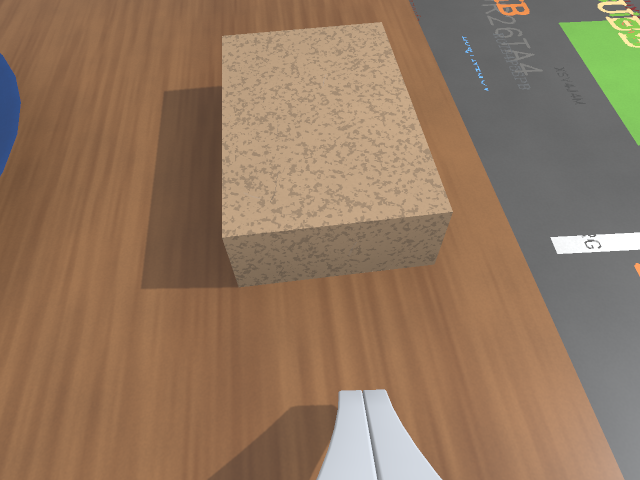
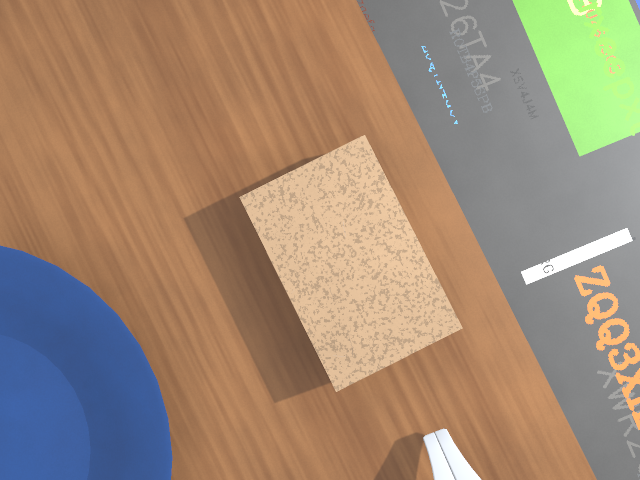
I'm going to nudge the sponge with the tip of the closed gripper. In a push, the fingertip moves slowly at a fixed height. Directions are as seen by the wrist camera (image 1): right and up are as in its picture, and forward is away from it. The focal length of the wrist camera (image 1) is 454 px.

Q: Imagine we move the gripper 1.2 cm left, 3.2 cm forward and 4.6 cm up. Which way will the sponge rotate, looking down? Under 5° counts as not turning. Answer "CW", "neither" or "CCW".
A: neither

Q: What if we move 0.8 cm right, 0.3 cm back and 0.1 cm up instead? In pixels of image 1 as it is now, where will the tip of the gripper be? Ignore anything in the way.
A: (392, 396)

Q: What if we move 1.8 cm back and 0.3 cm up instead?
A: (369, 410)

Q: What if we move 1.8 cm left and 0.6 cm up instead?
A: (295, 375)
